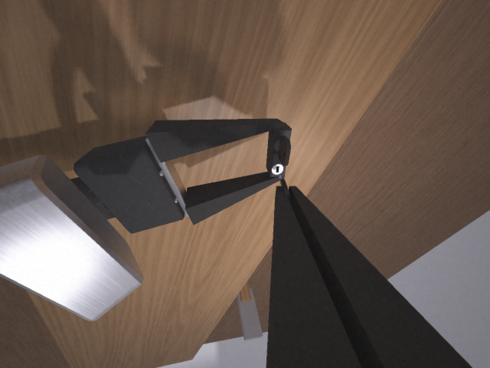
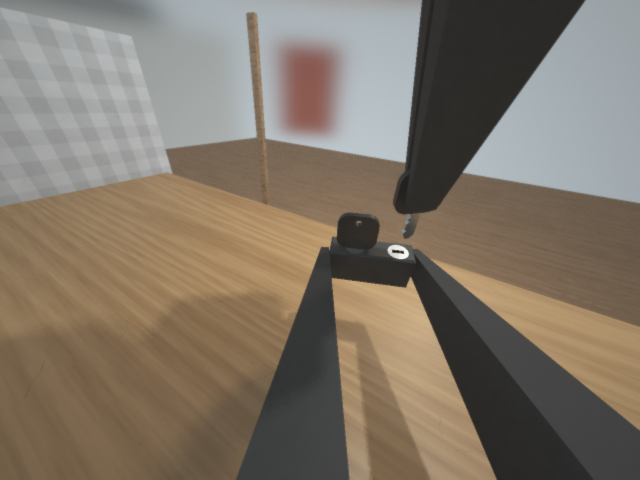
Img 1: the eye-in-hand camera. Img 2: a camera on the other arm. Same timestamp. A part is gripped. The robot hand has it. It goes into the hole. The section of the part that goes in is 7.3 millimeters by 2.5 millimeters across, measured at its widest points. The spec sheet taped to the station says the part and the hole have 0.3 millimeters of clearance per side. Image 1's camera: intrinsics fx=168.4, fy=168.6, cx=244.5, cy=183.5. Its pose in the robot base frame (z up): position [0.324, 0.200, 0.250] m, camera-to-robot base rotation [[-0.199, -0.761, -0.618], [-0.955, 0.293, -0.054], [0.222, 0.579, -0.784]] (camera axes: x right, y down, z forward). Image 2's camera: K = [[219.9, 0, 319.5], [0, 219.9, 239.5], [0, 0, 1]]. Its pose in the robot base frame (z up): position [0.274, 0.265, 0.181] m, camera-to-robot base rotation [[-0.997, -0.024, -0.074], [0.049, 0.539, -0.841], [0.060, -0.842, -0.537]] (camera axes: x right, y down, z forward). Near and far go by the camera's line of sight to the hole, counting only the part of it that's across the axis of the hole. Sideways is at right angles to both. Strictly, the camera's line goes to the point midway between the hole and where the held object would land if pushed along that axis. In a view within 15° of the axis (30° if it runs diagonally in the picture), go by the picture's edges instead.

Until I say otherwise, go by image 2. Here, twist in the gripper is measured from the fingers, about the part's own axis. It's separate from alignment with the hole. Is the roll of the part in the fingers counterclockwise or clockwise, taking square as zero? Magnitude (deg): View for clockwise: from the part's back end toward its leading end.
Can't tell exactly from this view: probably between 7° counterclockwise and 40° counterclockwise. A closer look or another angle would help.
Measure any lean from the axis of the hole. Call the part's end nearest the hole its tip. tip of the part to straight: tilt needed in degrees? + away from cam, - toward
-5°
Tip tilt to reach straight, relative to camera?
5° toward the camera.
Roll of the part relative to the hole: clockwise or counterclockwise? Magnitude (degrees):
Unclear from this view: somewhere between 6° clockwise and 28° counterclockwise. A closer look or another angle would help.
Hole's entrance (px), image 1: (277, 169)
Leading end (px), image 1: (279, 176)
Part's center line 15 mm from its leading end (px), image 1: (282, 184)
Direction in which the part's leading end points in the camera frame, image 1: [0.00, -0.55, 0.84]
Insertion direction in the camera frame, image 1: [-0.08, -0.57, 0.82]
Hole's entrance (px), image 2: (397, 251)
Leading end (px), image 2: (405, 237)
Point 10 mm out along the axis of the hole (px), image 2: (401, 240)
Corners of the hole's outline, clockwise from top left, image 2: (391, 249), (403, 250), (404, 254), (391, 252)
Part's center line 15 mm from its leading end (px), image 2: (411, 218)
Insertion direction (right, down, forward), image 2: [-0.01, 0.76, 0.64]
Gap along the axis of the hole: 13 mm
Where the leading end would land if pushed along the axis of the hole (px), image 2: (400, 252)
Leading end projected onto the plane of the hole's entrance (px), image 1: (276, 170)
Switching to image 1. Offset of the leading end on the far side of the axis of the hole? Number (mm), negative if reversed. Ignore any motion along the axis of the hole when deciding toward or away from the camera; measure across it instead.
1
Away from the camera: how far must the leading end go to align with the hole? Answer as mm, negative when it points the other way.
-1
